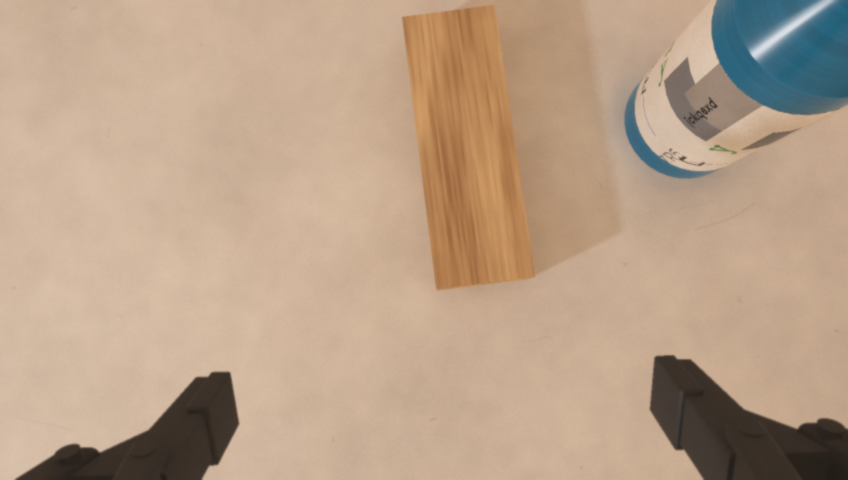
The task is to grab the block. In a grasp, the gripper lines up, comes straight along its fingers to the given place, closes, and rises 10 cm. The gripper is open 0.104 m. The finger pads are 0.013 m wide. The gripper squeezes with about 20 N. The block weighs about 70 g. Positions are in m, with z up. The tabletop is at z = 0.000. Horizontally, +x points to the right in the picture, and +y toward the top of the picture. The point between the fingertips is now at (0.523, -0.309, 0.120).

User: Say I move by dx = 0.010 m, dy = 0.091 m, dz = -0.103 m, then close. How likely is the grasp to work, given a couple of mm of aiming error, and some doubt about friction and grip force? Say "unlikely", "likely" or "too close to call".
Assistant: likely
